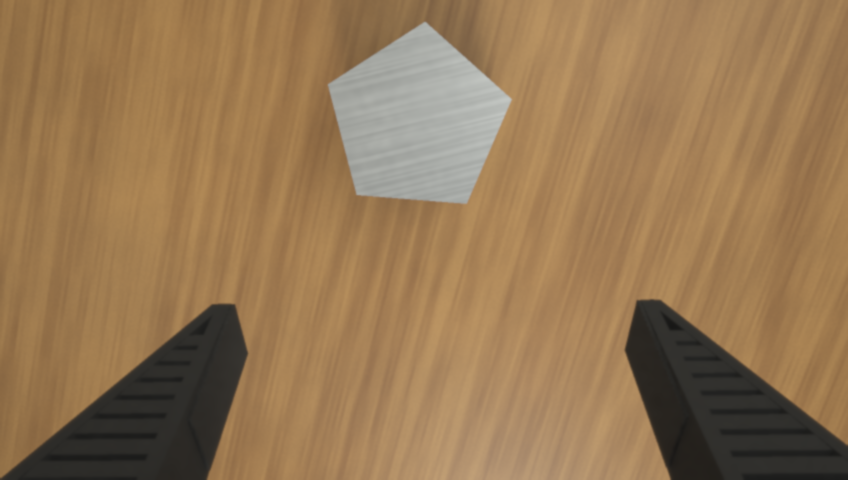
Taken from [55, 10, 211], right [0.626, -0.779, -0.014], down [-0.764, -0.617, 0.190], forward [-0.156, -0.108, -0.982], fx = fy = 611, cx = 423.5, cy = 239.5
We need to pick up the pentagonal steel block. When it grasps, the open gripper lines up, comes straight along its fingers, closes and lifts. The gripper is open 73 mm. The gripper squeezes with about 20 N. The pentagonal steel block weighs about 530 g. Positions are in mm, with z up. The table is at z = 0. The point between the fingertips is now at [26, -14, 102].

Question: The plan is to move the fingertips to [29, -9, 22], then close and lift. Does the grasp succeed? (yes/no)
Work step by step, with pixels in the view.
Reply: Open fingertips: [311, 228] and [543, 225]
Their height above the table: 22 mm
Way in: clear.
Between the pads: nothing. They close 5 mm to the side of it.
Answer: no

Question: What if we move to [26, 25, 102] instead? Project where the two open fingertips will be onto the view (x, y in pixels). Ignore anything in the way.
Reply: [68, 200] and [469, 195]

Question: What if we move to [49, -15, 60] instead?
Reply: [350, 205] and [643, 201]
